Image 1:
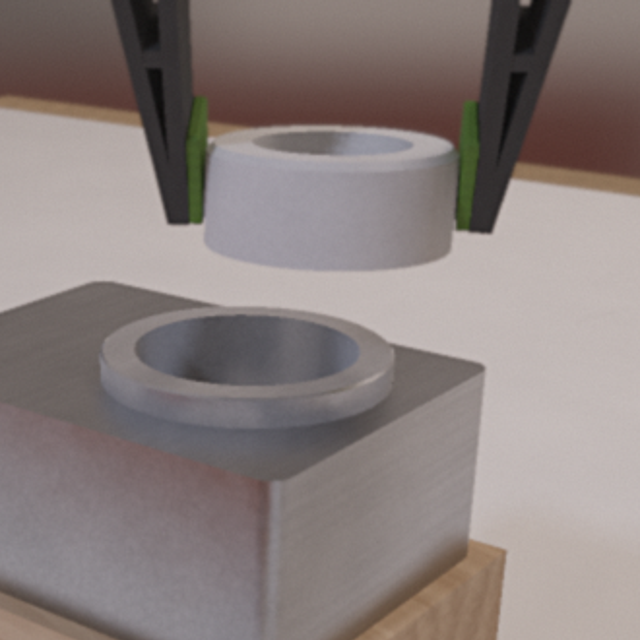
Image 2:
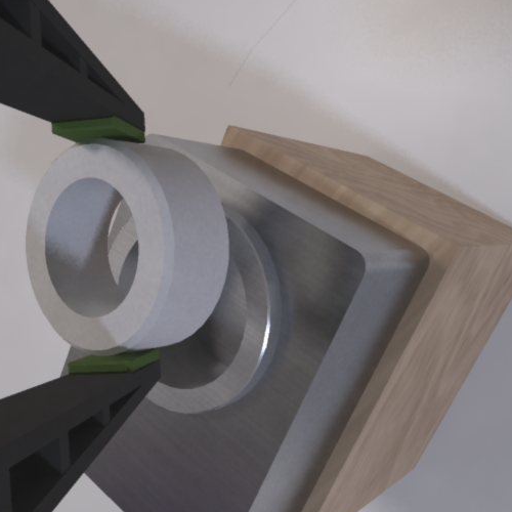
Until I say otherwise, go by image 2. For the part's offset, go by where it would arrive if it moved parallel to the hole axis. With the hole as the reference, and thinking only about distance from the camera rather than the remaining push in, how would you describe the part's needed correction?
Further from the camera
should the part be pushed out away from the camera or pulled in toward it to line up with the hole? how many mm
pushed out away from the camera, 13.1 mm
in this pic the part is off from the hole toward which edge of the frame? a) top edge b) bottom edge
a
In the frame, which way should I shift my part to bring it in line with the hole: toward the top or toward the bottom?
bottom
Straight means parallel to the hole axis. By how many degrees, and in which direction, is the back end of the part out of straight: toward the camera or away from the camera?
2°, away from the camera
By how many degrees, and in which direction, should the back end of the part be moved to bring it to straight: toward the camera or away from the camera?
2°, toward the camera
